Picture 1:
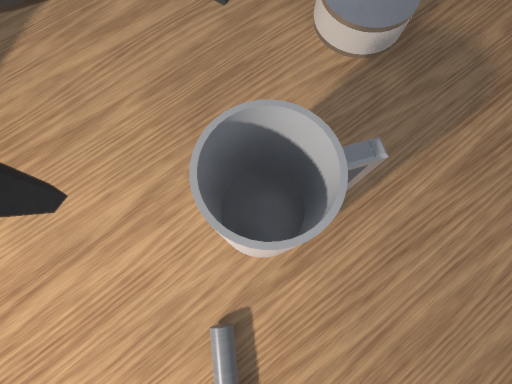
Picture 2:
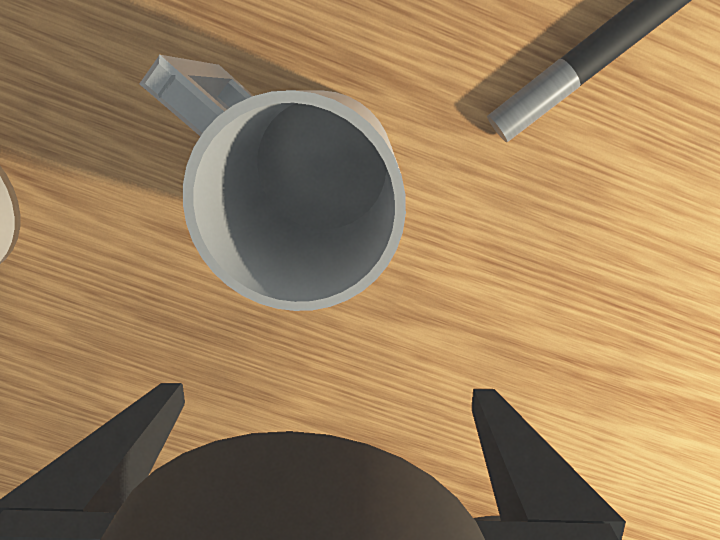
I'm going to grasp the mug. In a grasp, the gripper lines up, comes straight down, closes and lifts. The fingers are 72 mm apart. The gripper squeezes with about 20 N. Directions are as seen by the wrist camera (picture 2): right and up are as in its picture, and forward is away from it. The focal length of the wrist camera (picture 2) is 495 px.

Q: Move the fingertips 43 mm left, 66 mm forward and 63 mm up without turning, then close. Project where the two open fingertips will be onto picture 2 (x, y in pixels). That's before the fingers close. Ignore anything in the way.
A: (132, 187) and (319, 189)

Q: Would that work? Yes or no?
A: Yes

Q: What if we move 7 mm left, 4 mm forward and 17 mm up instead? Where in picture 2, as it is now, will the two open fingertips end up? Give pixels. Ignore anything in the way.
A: (163, 324) and (443, 328)

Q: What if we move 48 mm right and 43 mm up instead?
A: (377, 221) and (667, 224)
